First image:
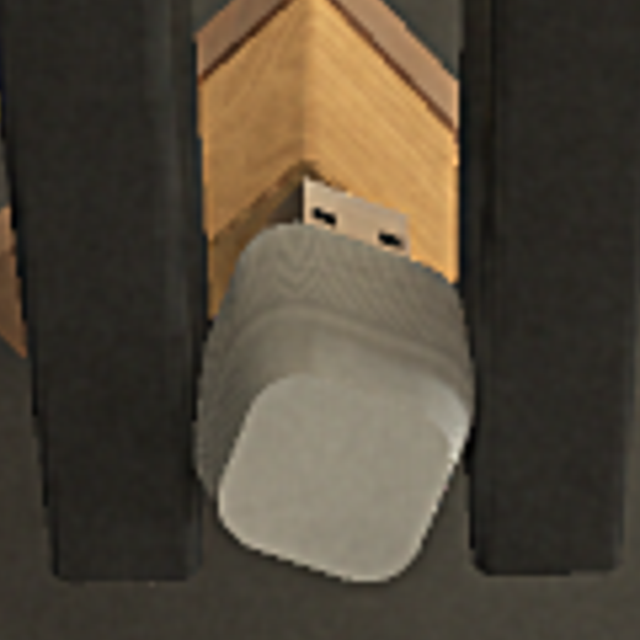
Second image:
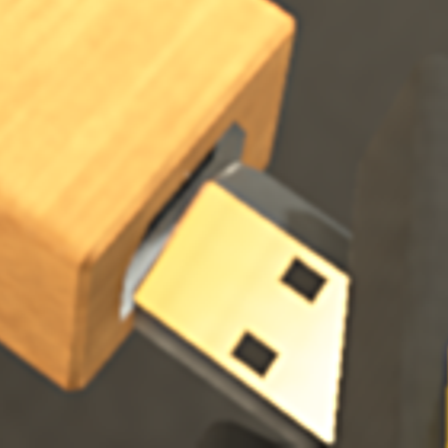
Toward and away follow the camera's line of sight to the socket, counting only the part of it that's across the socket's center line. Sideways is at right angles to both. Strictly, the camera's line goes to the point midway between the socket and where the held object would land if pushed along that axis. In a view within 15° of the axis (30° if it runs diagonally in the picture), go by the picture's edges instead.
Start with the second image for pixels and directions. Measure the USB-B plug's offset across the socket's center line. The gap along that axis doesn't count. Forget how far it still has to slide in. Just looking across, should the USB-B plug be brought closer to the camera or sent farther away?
farther away
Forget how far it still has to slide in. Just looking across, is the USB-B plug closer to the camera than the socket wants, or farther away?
closer
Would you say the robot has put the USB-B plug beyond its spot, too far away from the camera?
No
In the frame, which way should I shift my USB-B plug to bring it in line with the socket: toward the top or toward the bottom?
top
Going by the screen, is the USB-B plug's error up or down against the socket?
The error is down on the screen.
